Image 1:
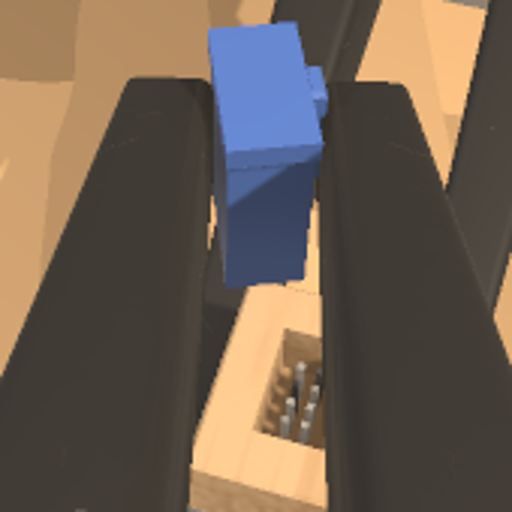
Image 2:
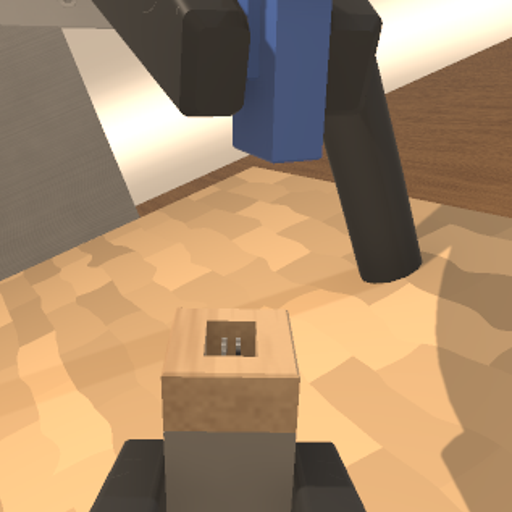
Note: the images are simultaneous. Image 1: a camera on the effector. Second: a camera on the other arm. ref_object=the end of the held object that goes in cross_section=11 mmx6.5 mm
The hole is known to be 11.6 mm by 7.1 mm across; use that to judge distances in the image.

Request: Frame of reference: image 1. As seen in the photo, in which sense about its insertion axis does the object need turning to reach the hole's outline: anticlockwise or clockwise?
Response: clockwise
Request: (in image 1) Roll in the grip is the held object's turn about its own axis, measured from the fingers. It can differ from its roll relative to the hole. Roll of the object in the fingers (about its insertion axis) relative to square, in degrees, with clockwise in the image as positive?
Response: -9°
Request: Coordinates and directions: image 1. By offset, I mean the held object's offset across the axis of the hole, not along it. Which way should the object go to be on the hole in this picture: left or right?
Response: right
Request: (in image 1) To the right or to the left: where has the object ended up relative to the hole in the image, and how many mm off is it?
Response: To the left, 5.1 mm
